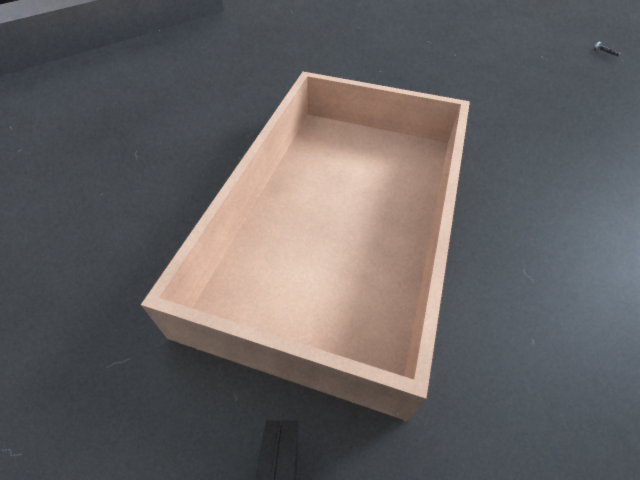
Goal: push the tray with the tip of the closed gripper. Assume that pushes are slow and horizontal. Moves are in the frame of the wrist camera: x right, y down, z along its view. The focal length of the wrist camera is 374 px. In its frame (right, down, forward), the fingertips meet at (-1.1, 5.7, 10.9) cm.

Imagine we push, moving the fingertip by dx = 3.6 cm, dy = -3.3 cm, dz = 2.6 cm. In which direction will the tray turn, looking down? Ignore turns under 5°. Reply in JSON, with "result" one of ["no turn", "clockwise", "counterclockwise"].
{"result": "counterclockwise"}
